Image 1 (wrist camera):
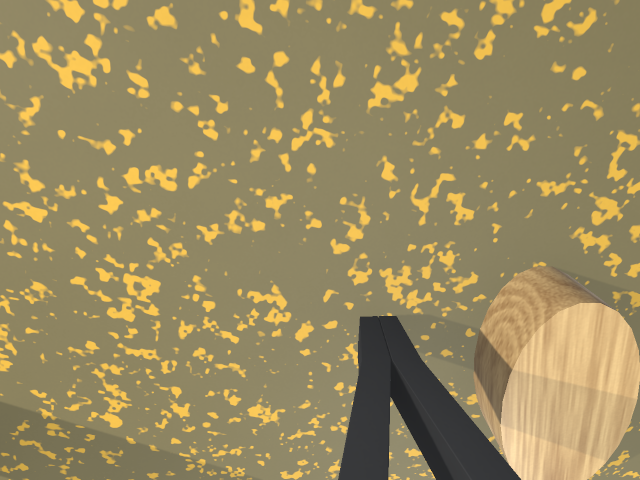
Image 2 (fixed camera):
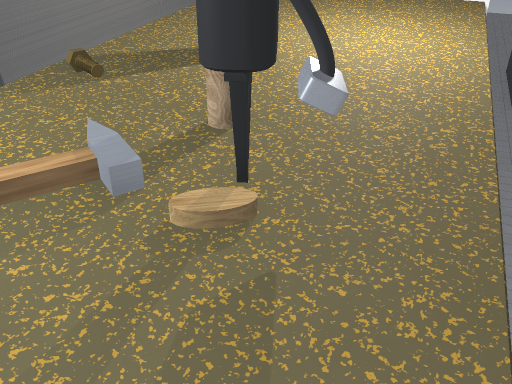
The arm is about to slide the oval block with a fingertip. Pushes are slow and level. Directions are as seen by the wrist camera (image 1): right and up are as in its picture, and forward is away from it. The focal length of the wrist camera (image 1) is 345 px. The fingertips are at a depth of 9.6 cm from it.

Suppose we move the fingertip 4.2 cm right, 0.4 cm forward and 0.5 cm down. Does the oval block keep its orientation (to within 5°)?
No
